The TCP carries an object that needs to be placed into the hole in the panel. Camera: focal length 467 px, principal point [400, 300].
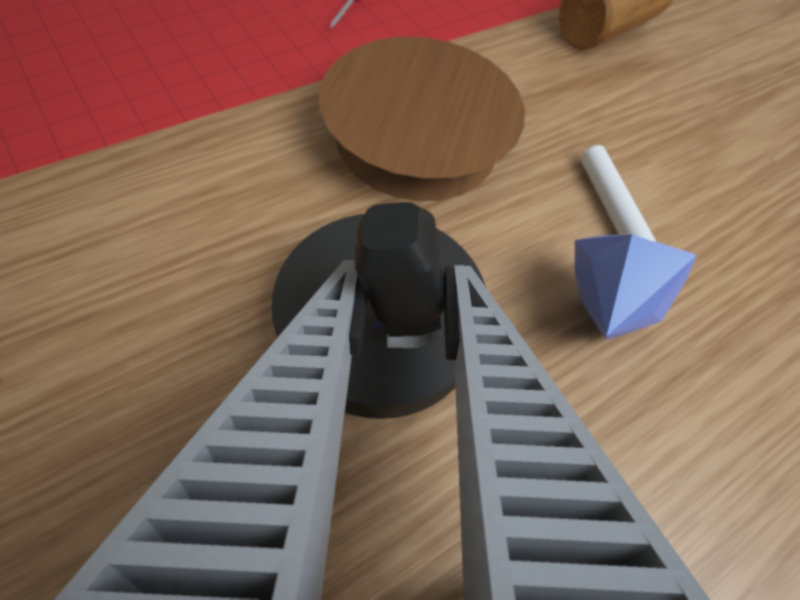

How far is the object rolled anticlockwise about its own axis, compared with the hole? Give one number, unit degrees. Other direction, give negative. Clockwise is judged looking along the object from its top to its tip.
-3
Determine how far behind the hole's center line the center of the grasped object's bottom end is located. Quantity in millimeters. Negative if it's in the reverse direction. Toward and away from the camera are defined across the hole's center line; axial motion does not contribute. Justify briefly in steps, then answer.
Tip at [415, 314], hole at [412, 326]
Gap along the axis ≈ 9.5 mm
Pushed straight in, it lands at [412, 328]
Its miss has a component of 2.4 px toward the viewer
Scale that way ≈ 2.98 px/mm
Offset = 2.4 / 2.98 = 0.8 mm
Final answer: -0.8
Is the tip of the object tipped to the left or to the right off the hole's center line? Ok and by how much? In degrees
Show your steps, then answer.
Tip at [415, 314]
30 mm back along its center line: [398, 252]
If it were straight, that would be at [430, 255]
The difference has a component of 32.4 px to the left
At about 4.38 px/mm, that's 32.4 / 4.38 = 7.4 mm
Its top leans asin(7.4 / 30) = 14° that way, so its tip points to the right
Final answer: 14° right
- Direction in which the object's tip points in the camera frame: [0.16, 0.50, 0.85]
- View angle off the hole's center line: 26°
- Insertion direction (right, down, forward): [-0.08, 0.48, 0.88]
